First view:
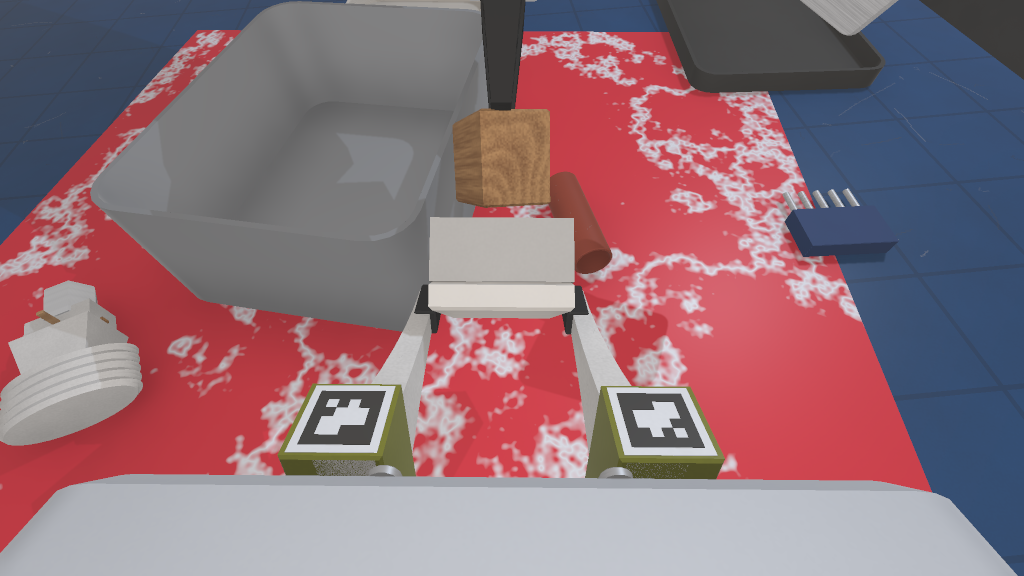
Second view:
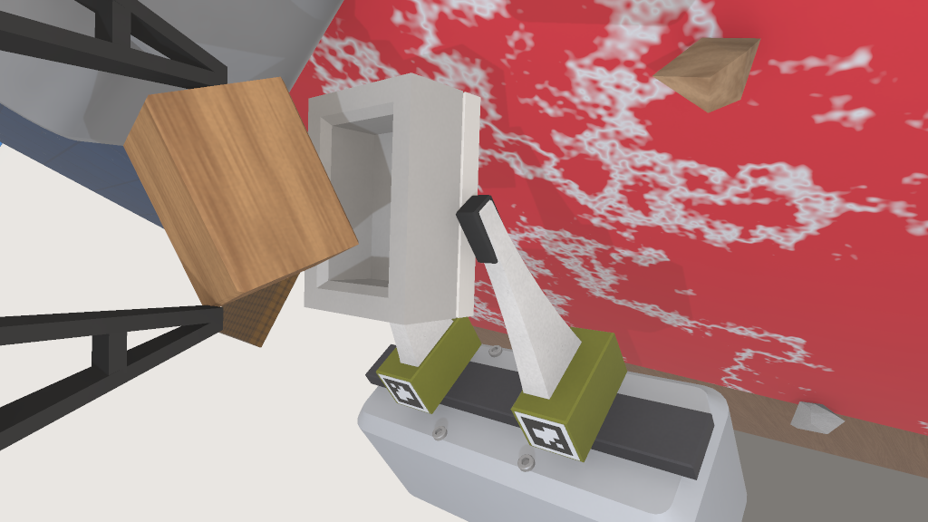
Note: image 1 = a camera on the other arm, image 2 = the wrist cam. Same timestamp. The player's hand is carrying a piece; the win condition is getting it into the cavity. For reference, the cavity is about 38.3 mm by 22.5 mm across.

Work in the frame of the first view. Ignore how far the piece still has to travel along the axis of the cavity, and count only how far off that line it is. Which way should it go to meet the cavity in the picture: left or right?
Right

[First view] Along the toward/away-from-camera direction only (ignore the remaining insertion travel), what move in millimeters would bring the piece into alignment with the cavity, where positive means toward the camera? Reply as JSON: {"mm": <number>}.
{"mm": 4.1}

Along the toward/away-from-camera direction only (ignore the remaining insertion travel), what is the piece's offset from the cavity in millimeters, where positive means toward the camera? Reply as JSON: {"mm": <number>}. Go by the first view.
{"mm": -4.1}

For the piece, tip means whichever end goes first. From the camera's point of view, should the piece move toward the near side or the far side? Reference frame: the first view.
Toward the near side.

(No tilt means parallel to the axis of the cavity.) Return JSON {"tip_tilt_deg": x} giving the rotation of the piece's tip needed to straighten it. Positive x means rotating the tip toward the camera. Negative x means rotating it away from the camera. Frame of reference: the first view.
{"tip_tilt_deg": 20}

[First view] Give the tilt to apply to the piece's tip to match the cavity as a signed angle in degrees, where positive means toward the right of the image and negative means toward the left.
-2°
